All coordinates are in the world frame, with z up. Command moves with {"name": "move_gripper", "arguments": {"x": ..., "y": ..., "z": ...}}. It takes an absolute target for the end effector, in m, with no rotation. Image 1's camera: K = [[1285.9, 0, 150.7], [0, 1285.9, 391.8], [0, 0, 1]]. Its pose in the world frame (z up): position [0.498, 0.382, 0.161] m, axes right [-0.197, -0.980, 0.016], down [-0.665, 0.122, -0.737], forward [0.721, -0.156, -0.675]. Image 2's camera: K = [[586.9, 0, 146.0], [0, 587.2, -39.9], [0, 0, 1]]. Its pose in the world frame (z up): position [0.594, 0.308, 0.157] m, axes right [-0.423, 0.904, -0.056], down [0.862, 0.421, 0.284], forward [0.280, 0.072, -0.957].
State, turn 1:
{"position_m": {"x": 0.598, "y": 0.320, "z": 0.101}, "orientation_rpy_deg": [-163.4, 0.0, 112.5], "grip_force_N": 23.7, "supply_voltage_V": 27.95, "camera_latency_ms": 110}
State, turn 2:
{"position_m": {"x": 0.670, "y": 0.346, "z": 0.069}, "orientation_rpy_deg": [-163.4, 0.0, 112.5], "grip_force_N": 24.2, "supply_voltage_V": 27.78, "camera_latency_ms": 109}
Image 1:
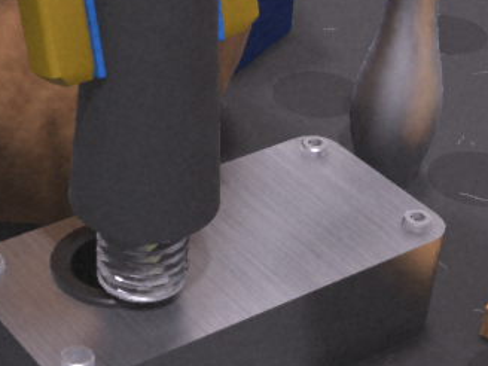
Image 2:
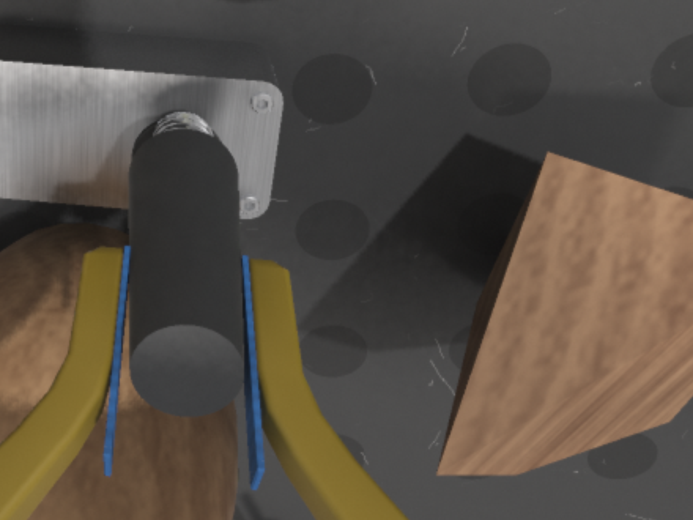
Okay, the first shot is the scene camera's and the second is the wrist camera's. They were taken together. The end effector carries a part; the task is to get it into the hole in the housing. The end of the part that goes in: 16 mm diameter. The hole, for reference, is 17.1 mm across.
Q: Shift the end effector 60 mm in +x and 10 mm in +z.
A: {"name": "move_gripper", "arguments": {"x": 0.730, "y": 0.346, "z": 0.079}}
